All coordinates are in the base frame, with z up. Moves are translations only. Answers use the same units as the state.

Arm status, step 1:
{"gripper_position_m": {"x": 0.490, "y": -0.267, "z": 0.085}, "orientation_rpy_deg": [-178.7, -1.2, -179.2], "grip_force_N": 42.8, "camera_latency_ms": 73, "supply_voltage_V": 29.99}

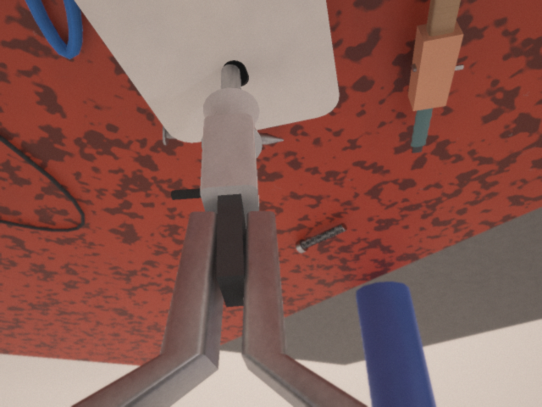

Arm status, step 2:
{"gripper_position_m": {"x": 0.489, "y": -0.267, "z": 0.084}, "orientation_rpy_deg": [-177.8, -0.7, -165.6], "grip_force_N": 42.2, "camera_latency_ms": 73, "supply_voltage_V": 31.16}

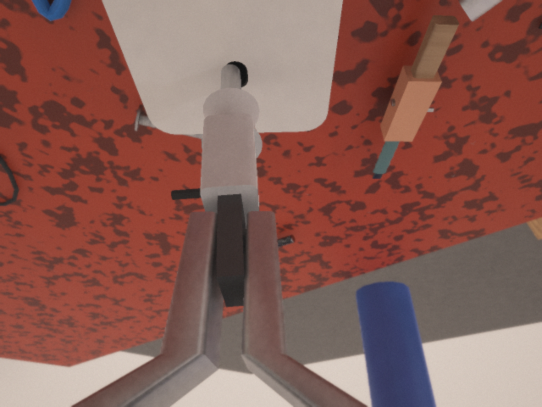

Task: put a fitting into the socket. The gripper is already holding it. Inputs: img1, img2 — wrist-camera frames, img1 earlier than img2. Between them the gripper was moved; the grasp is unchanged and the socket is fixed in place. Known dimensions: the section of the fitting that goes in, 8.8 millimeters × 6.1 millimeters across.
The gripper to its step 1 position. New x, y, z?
{"x": 0.490, "y": -0.267, "z": 0.085}
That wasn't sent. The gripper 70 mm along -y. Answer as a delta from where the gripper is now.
{"x": 0.000, "y": -0.070, "z": 0.000}
